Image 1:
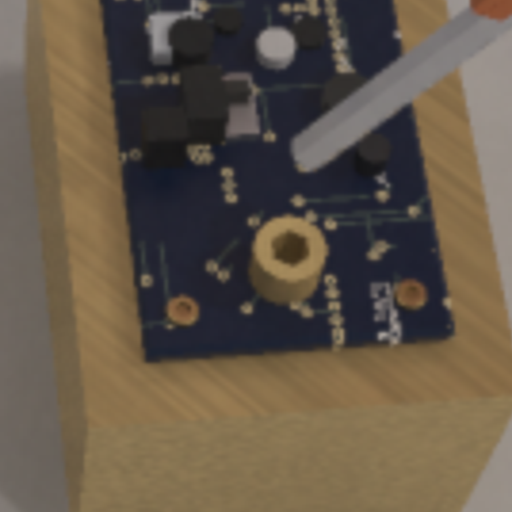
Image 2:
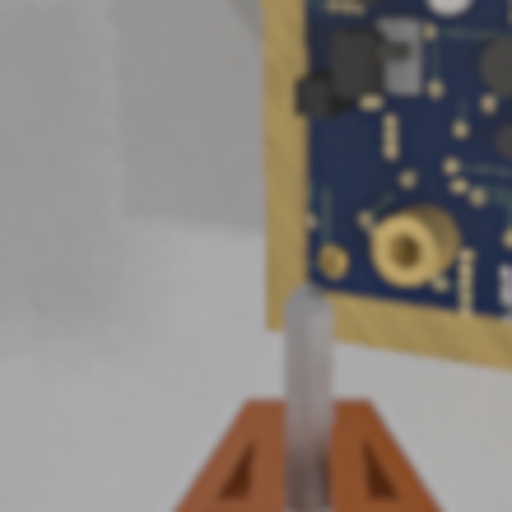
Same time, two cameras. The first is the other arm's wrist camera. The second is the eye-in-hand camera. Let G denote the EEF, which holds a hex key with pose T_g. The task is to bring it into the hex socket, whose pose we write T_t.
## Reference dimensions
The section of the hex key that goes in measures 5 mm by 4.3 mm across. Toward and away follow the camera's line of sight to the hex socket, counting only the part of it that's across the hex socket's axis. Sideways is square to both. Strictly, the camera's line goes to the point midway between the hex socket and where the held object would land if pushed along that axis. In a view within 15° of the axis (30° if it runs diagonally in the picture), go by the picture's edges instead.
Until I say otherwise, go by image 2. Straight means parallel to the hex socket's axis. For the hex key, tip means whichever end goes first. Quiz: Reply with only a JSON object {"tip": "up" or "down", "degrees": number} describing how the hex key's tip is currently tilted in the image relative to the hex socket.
{"tip": "up", "degrees": 17}

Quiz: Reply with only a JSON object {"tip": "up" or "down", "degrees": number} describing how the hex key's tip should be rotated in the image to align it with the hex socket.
{"tip": "down", "degrees": 17}

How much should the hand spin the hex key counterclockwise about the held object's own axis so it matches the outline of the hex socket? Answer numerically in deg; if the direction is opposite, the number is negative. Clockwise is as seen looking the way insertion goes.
1

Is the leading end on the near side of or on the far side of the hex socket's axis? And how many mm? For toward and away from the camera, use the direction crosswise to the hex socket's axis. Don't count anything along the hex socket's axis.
Far side, 1.2 mm

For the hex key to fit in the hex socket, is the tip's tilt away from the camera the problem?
Yes

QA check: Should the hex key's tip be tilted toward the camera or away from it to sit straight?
The tip should be tilted 23° toward the camera.

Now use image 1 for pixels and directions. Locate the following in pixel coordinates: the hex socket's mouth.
(290, 248)

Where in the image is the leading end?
(305, 154)

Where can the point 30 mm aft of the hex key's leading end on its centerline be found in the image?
(468, 33)

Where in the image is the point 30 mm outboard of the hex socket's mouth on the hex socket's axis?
(321, 128)

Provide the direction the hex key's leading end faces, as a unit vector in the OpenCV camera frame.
[-0.51, 0.35, 0.78]

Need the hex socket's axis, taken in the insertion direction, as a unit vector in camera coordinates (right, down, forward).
[-0.04, 0.41, 0.91]

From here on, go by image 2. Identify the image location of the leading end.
(308, 300)

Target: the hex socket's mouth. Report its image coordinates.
(405, 251)

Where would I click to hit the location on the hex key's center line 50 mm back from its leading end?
(308, 477)

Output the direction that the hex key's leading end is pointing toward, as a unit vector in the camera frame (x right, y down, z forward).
[0.02, -0.36, 0.93]

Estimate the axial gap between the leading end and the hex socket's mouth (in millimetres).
24.7 mm

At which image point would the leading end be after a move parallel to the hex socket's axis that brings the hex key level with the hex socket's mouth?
(396, 252)

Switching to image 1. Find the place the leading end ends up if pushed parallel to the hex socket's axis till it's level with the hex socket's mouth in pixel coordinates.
(281, 251)
